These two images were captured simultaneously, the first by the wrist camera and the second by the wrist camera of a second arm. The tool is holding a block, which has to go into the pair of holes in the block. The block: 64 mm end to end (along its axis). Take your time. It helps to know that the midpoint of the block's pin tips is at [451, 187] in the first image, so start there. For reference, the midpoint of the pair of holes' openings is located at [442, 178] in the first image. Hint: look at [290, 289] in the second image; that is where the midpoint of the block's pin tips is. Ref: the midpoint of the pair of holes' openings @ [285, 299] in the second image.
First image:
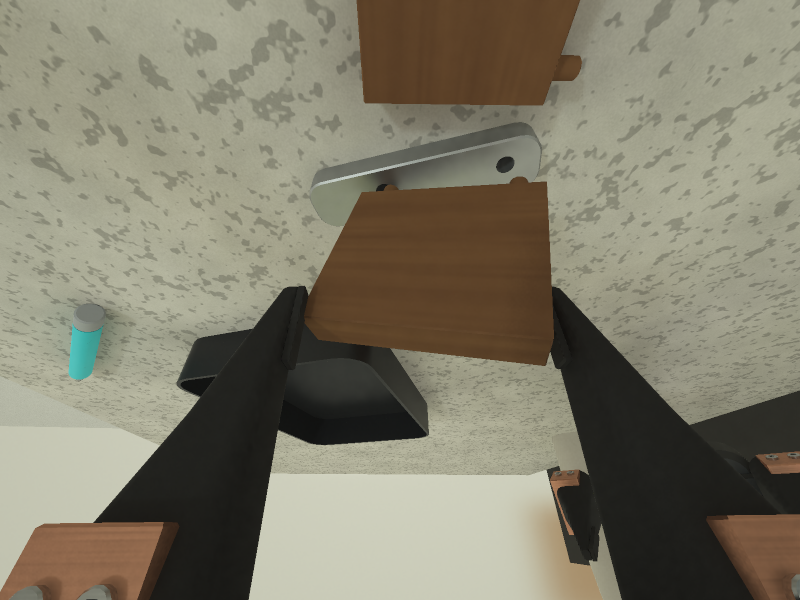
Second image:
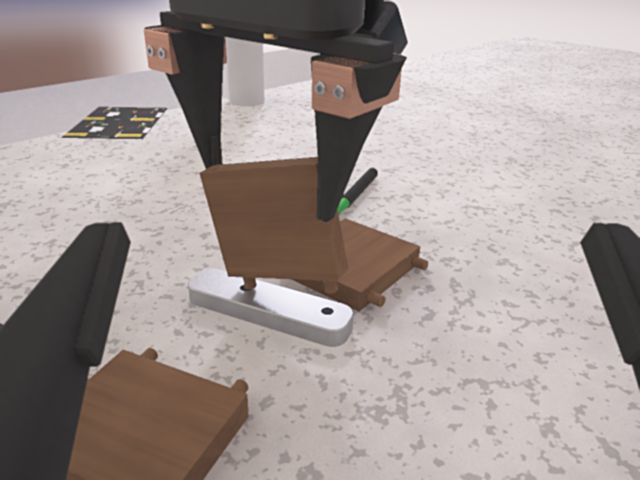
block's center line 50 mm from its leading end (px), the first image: [424, 294]
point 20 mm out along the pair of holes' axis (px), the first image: [447, 212]
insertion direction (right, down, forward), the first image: [-0.01, -0.80, 0.60]
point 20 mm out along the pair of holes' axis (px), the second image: [285, 265]
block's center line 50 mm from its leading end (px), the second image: [267, 194]
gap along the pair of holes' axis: 6.8 mm
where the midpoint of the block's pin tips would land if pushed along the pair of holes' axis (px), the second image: [290, 300]
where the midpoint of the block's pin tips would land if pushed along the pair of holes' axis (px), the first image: [449, 176]

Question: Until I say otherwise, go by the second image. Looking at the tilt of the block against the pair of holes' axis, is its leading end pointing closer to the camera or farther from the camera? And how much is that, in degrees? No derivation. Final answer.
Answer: closer, 8.7 degrees

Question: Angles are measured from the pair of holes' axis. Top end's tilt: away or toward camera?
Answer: away

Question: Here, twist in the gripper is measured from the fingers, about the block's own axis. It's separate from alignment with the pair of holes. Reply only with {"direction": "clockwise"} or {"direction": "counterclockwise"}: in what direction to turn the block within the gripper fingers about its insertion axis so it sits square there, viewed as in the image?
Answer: {"direction": "clockwise"}

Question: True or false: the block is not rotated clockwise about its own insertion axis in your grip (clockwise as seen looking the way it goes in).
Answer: True

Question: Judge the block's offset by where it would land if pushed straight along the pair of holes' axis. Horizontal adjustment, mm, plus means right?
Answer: -2.3 mm

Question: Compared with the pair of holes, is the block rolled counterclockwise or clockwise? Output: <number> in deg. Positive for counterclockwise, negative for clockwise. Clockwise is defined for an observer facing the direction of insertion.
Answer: -0.5

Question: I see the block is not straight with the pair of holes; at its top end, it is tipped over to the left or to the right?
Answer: It is tipped to the left.

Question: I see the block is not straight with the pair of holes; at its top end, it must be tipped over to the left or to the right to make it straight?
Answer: It must be tipped to the right.

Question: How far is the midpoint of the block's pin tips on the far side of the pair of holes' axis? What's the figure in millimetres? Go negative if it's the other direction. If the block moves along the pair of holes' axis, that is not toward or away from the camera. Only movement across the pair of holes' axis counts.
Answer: -1.1

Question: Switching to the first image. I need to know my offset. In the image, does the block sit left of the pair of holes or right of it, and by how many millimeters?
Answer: Right of it, 2.6 mm

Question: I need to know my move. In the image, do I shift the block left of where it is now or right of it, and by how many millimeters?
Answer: Left of it, 2.6 mm
